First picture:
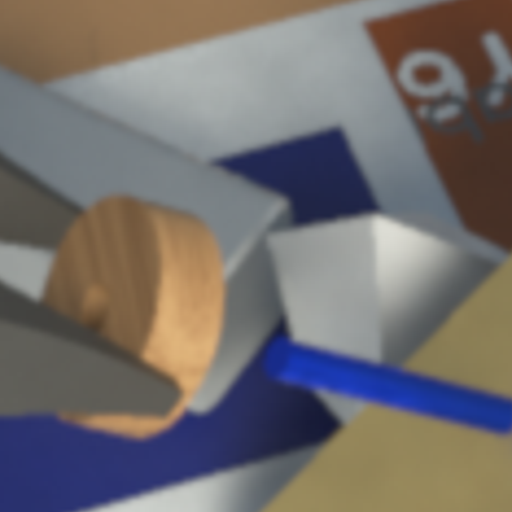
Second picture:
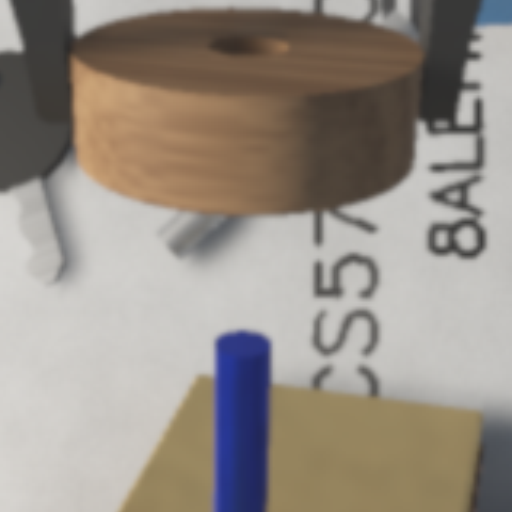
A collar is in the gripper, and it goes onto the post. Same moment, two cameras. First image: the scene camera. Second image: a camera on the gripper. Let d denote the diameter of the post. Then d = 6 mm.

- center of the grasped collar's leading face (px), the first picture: (159, 323)
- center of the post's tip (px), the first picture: (277, 358)
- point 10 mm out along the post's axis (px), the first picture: (219, 343)
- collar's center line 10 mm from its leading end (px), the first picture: (99, 308)
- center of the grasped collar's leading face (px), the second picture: (246, 155)
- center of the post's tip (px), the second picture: (243, 343)
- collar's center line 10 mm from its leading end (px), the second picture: (248, 51)
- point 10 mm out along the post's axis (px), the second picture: (244, 253)
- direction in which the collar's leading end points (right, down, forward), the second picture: [-0.02, 0.89, 0.46]
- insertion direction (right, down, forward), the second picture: [-0.02, 0.89, 0.46]
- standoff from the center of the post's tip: 20.4 mm
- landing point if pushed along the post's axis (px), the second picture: (243, 345)
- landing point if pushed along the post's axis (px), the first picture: (279, 354)
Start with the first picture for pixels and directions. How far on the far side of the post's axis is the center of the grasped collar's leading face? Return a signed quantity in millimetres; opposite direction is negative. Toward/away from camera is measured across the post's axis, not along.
-0.3
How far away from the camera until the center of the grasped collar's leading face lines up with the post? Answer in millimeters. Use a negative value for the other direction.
0.3
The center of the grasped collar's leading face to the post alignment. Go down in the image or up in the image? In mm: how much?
down, 0.5 mm
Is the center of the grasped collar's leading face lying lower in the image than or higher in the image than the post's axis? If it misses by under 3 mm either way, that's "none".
none
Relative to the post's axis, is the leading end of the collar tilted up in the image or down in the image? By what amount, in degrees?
0°
